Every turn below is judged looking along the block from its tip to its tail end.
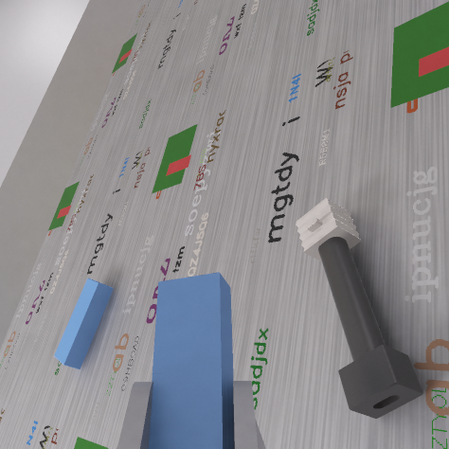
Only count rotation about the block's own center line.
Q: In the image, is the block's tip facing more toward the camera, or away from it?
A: away

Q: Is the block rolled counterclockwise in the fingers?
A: no

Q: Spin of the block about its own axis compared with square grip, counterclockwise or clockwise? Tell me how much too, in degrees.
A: clockwise, 16.9 deg
